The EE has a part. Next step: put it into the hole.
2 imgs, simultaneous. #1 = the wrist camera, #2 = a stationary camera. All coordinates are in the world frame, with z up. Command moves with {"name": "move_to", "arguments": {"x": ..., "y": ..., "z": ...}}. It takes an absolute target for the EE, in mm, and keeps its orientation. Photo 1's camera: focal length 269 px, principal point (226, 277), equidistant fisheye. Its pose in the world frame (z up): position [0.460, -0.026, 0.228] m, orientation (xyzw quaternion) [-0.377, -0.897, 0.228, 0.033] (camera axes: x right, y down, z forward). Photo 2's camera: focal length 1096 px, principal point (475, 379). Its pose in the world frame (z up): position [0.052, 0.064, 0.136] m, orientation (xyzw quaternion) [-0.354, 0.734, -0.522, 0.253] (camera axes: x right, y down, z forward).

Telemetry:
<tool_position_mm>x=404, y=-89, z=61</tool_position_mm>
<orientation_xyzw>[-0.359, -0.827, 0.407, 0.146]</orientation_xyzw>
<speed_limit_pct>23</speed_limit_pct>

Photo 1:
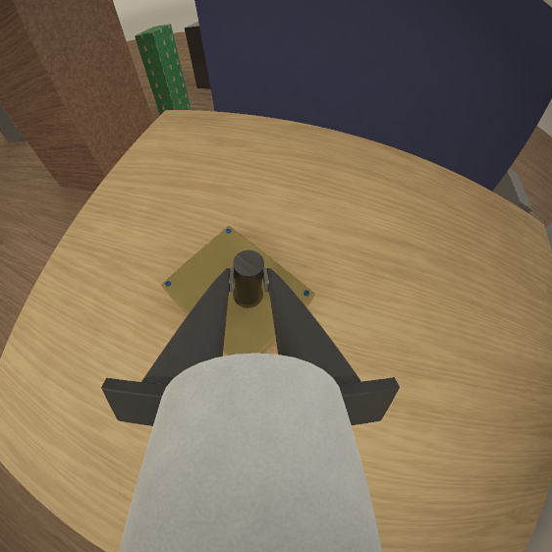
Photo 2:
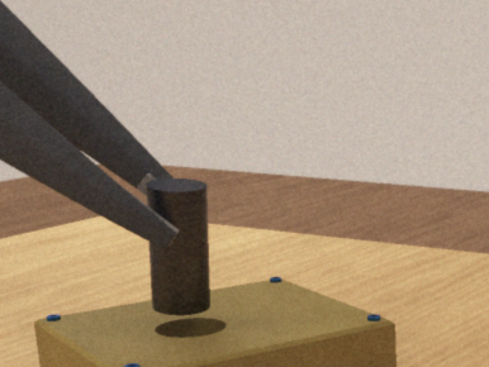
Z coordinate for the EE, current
61 mm
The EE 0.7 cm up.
{"name": "move_to", "arguments": {"x": 404, "y": -89, "z": 68}}
